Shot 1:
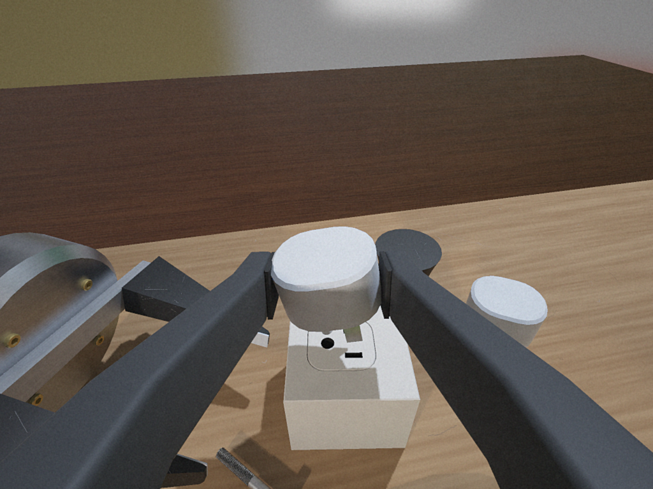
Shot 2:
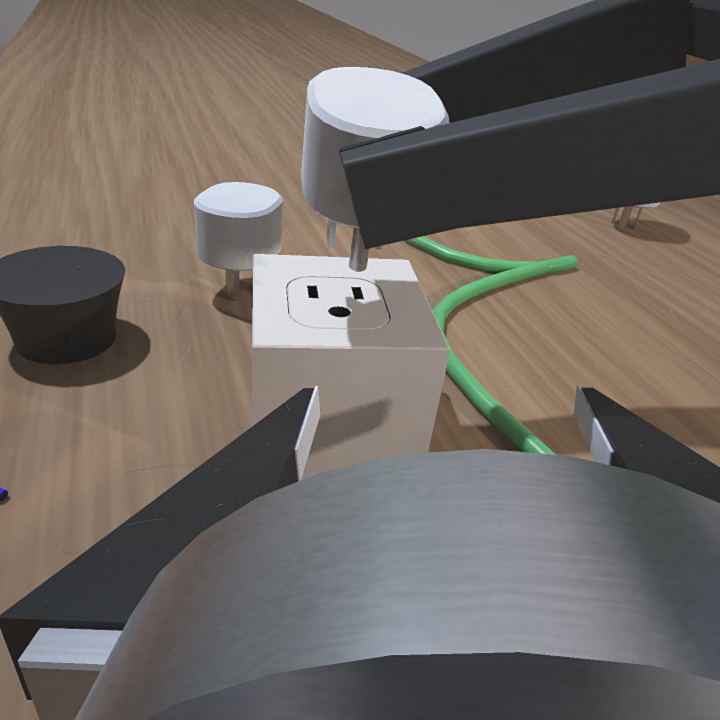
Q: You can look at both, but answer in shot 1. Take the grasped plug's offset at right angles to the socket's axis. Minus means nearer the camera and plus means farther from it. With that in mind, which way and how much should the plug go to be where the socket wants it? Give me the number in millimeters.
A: +3.6 mm
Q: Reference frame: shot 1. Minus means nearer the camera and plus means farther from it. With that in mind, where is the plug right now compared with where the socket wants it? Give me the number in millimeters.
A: -3.6 mm
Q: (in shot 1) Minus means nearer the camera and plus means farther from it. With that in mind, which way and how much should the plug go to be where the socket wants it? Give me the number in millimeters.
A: +3.6 mm
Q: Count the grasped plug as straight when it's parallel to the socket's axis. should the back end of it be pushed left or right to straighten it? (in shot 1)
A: right
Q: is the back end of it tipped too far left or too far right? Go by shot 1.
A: left
